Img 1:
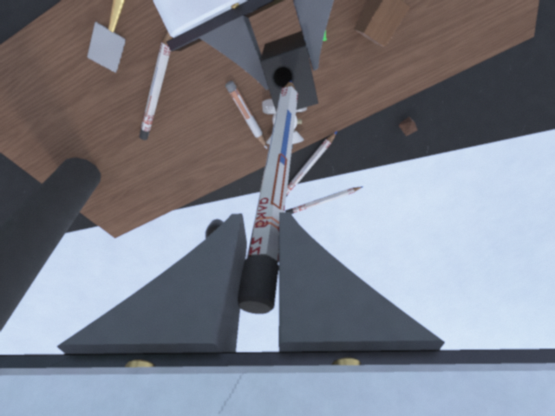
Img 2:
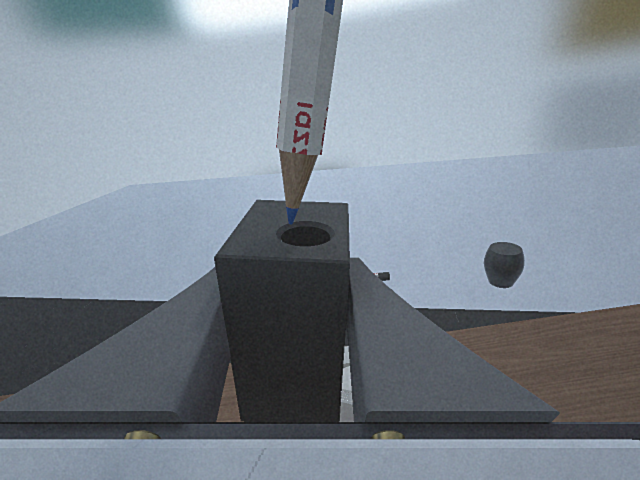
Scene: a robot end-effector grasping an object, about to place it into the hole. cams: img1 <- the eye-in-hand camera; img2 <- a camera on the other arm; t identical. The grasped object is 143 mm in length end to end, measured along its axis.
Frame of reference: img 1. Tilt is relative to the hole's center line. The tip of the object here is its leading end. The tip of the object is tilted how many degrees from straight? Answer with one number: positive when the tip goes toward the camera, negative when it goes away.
+7.5°
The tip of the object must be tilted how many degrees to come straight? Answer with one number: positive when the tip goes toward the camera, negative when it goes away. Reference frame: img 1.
-7.5°
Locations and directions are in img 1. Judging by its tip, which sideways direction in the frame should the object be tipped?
Left
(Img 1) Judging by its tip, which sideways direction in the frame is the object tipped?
Right
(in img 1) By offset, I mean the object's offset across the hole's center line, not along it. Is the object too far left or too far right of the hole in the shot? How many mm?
Right, 4.9 mm
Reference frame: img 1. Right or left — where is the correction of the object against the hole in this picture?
Left
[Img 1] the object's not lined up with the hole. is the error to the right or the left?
to the right
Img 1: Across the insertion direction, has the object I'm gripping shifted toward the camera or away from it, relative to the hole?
It has shifted away from the camera.
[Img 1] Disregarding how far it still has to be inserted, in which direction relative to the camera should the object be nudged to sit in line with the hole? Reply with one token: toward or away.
toward
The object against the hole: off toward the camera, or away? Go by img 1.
away
